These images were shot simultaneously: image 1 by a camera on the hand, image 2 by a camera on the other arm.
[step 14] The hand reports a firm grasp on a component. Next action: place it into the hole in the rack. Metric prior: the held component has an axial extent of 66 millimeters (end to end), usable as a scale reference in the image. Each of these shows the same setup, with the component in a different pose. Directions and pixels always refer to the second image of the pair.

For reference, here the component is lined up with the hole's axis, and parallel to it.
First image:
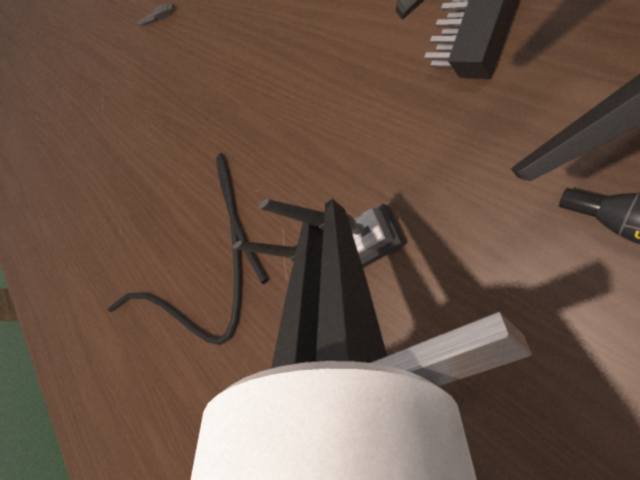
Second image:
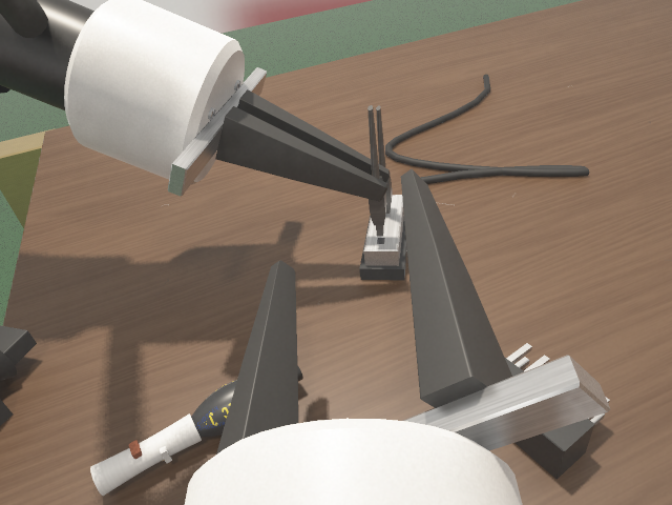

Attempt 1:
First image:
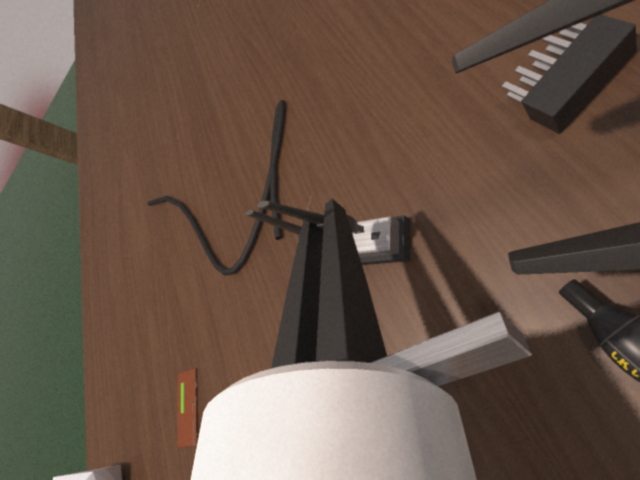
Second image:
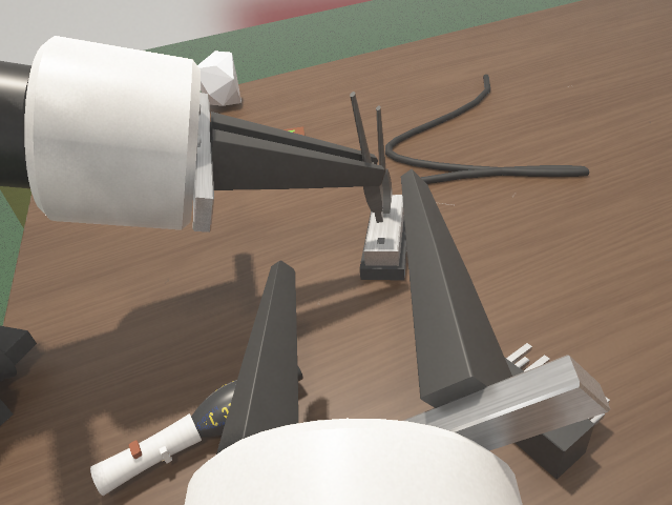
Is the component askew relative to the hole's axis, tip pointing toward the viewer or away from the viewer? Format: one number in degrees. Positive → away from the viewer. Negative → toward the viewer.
2

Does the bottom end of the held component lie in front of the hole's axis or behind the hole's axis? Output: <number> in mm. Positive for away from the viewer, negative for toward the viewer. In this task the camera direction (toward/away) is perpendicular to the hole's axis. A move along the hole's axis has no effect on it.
1

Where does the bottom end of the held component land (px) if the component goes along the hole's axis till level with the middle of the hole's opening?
(381, 239)
